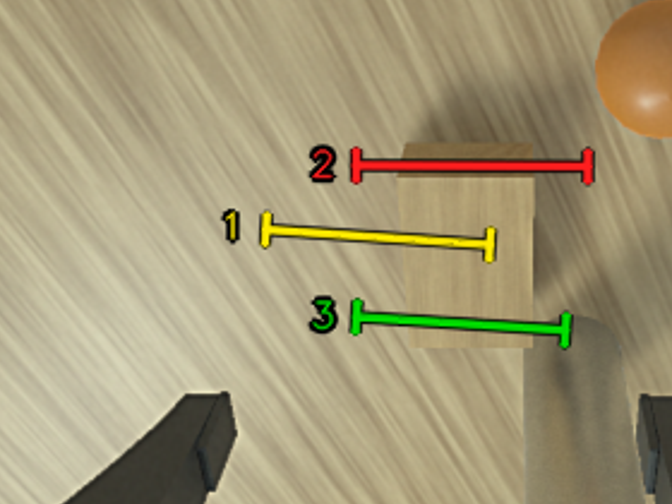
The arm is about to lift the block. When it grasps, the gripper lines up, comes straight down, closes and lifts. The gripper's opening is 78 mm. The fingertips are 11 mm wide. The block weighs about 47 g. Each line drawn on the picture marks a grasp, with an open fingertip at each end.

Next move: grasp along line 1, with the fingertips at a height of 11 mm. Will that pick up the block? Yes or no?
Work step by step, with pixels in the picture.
Open fingertips: (266, 229) and (489, 244)
Way in: a finger hits the block at (492, 280).
Answer: No
